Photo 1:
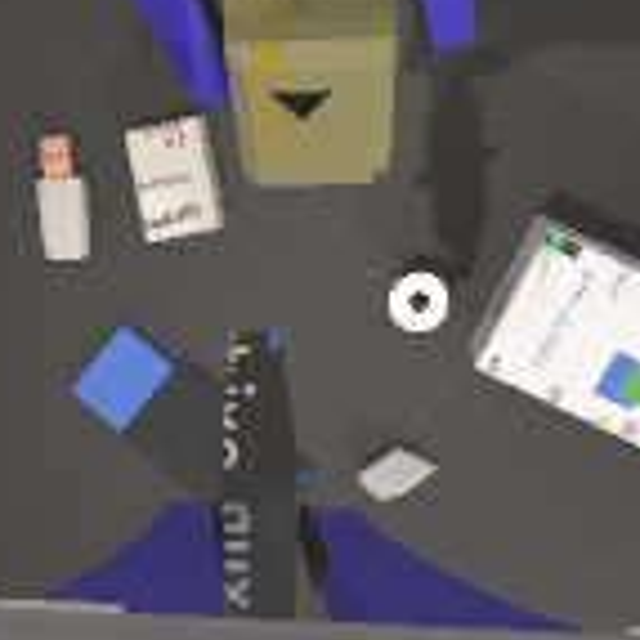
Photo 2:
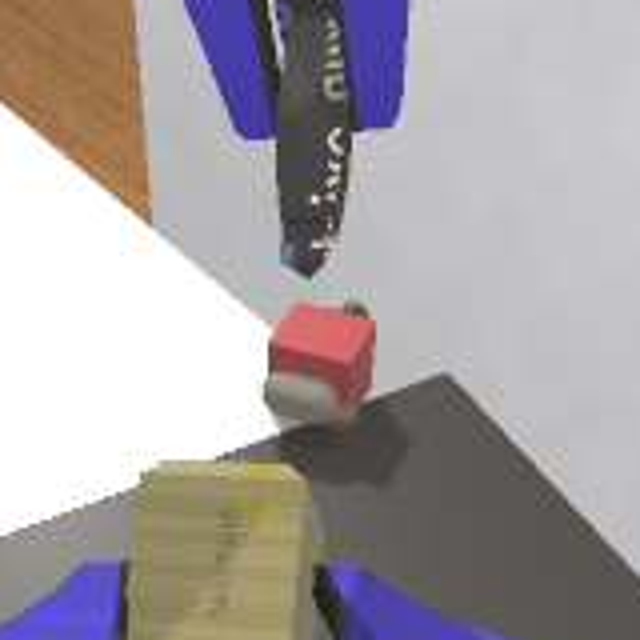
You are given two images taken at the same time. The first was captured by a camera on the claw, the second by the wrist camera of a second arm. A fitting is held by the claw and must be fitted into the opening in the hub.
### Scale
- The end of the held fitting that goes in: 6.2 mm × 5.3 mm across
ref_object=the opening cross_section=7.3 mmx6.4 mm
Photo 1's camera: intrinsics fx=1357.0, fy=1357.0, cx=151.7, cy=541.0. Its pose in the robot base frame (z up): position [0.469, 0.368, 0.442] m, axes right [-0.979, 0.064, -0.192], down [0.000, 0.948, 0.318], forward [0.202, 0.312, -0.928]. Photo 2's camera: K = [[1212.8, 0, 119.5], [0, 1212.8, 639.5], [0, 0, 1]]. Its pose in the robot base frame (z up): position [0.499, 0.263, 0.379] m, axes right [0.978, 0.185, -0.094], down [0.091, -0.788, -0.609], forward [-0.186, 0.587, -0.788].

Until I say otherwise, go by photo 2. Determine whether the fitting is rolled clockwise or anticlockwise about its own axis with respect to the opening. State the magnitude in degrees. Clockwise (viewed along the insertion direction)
Hard to tell from this view: somewhere between 22.0° clockwise and 15.0° anticlockwise. I'd look again from closer, or from another side.
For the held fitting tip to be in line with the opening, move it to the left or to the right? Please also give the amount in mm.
Left, 5.1 mm
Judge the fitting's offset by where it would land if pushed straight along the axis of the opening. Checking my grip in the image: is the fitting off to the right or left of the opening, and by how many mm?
Right, 5.1 mm
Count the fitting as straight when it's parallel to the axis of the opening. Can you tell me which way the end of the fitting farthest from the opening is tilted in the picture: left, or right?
Left
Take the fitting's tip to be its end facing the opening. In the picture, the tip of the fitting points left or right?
right
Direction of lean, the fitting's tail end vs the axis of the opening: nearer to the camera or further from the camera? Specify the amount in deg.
Further, 5.8°
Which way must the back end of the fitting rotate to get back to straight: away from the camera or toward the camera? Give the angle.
Toward the camera, 5.8°
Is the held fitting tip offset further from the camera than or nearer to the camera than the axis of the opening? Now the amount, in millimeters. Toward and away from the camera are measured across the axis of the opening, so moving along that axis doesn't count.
Further, 3.0 mm
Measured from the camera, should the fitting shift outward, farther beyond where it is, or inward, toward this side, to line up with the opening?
Inward
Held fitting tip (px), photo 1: [257, 336]
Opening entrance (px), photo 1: [300, 101]
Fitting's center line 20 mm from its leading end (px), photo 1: [260, 503]
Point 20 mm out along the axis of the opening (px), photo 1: [297, 257]
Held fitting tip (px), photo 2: [306, 267]
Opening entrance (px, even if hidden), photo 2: [243, 475]
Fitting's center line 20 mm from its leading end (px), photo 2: [315, 126]
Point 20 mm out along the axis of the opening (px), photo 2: [259, 318]
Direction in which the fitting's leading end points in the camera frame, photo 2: [-0.09, 0.98, -0.19]
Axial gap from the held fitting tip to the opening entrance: 28.2 mm
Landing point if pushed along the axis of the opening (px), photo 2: [284, 484]
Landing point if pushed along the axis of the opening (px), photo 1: [263, 119]
